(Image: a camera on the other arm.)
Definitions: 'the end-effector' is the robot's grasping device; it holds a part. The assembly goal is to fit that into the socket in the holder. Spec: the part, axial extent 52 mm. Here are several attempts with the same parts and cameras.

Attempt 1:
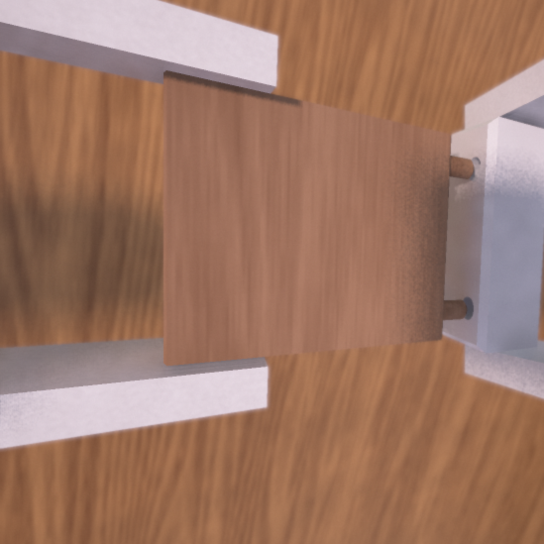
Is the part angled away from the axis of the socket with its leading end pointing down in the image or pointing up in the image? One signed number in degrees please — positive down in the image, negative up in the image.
0

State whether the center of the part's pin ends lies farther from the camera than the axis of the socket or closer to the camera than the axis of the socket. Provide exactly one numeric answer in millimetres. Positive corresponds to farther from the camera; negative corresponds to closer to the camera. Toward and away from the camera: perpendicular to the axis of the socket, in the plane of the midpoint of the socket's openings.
0

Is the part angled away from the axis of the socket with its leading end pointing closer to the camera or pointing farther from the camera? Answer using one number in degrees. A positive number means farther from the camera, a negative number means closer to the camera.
0

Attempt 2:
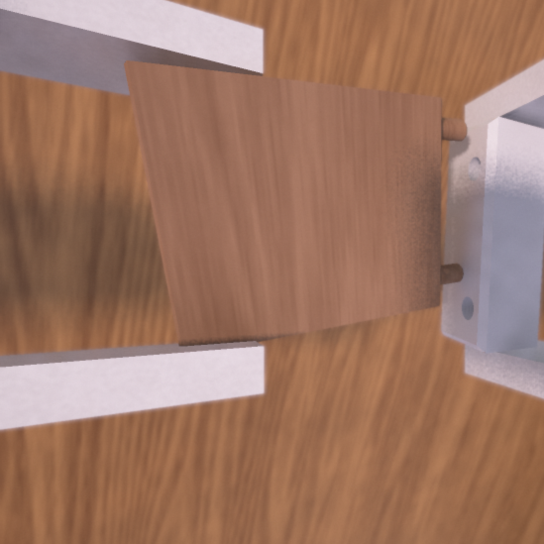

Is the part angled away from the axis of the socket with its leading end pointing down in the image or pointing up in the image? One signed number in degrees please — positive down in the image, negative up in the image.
-8

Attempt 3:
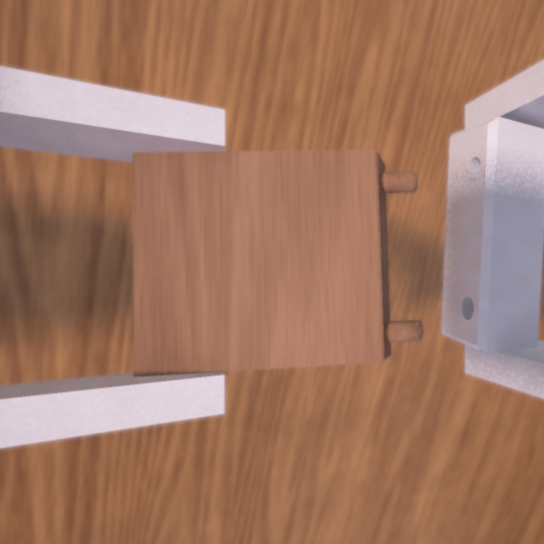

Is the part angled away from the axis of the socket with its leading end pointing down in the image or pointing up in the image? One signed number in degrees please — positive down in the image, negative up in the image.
-5

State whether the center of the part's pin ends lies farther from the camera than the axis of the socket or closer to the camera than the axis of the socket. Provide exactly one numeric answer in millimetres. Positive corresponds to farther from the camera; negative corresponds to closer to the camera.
0

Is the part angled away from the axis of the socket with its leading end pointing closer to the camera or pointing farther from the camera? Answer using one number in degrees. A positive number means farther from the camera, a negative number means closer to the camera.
-30

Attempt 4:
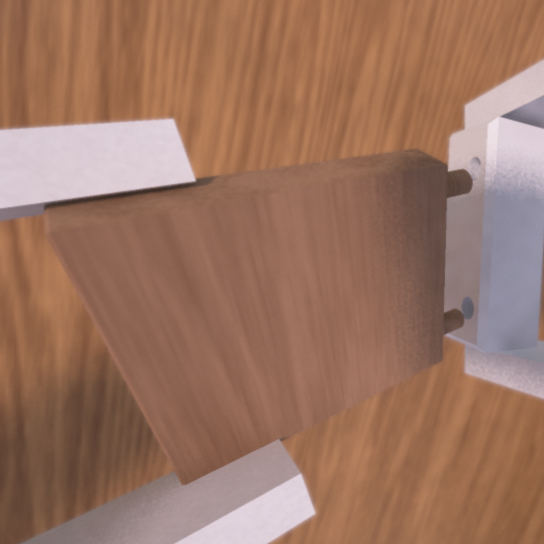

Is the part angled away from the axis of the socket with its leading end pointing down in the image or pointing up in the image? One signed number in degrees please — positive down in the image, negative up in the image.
-17

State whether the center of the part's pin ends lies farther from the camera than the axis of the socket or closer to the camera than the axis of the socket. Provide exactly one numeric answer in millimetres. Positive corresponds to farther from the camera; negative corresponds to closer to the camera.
-9

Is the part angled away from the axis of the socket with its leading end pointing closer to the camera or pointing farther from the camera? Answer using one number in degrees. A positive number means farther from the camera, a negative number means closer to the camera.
4

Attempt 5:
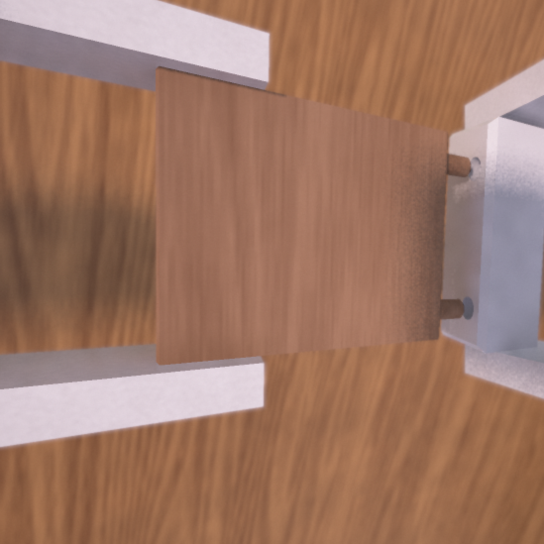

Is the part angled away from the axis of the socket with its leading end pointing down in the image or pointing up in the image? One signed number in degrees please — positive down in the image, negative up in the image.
0

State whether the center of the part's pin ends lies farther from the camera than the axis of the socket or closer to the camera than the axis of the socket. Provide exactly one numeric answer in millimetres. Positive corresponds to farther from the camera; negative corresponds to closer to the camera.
0

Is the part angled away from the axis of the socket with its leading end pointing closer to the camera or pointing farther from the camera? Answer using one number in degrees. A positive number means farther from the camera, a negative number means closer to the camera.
0

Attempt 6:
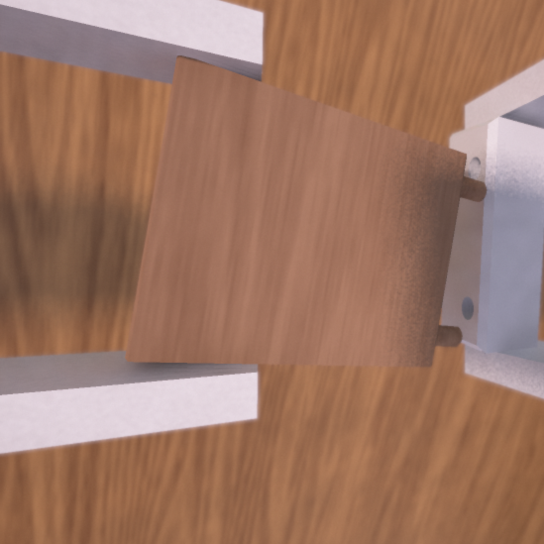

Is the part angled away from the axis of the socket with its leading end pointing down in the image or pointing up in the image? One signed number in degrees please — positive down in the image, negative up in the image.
8

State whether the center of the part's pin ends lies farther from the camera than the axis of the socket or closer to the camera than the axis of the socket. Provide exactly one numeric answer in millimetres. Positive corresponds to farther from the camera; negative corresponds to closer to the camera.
-4

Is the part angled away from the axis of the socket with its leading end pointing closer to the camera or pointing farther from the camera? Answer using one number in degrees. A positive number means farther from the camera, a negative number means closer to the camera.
-1

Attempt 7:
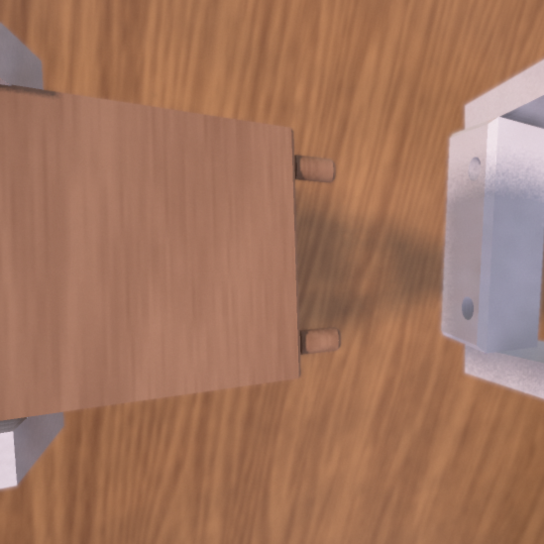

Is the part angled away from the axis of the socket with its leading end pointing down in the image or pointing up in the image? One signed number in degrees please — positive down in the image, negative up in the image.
-2

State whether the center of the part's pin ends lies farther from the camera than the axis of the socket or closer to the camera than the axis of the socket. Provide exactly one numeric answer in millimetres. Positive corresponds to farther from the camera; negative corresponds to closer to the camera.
0

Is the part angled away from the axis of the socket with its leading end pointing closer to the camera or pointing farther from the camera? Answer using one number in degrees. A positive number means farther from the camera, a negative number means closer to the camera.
-2

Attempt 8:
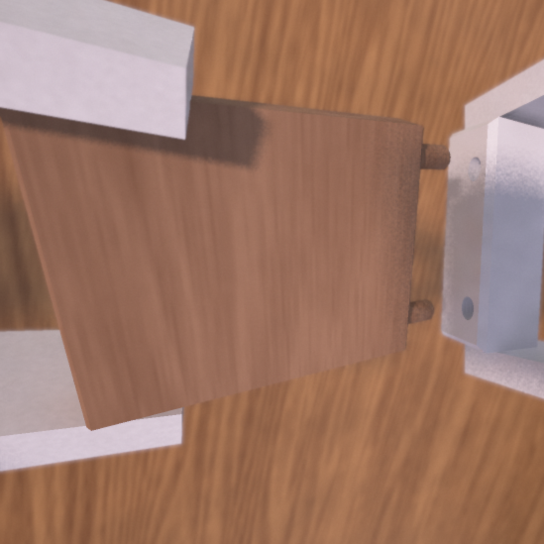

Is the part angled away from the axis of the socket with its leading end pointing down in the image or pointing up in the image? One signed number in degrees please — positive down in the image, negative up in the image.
-7

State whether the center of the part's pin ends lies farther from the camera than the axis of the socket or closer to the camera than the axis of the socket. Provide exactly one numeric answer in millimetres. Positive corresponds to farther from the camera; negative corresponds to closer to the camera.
-7

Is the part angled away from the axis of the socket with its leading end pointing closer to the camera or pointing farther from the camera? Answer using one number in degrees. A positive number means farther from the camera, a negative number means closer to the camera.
4
